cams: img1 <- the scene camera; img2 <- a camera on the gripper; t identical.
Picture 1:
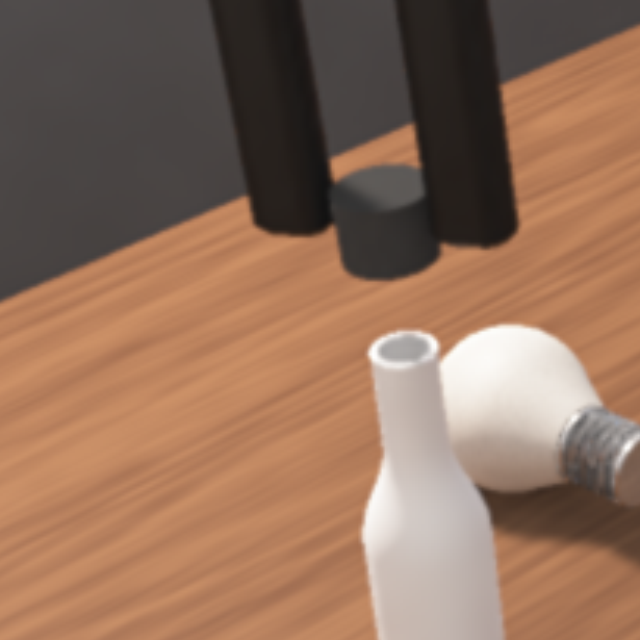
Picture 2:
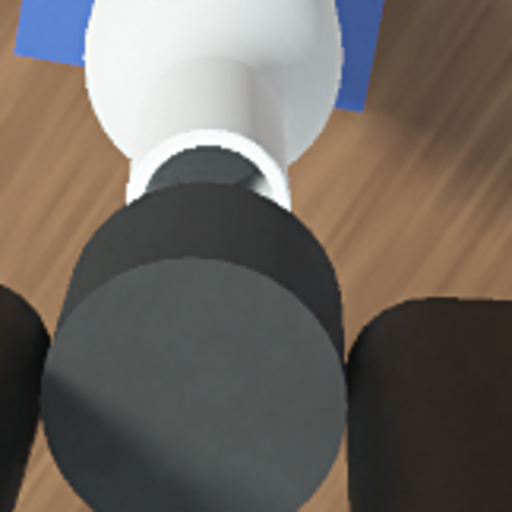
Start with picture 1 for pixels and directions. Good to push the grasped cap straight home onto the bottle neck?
Yes. It's lined up and straight, so push it straight on.
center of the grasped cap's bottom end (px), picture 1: [392, 257]
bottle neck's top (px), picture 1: [404, 348]
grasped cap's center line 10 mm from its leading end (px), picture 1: [382, 199]
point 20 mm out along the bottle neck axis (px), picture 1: [389, 237]
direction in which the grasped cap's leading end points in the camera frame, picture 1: [0.09, 0.84, 0.54]
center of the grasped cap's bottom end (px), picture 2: [204, 312]
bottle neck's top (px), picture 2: [208, 210]
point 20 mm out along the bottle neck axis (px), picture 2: [203, 336]
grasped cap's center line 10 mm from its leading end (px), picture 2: [195, 388]
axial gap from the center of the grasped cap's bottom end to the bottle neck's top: 17 mm
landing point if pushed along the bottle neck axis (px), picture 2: [208, 211]
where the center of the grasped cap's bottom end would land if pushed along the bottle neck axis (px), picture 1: [403, 348]
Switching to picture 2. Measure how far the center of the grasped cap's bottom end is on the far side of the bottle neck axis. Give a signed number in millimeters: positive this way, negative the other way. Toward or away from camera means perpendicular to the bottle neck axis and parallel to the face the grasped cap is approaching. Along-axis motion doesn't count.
0
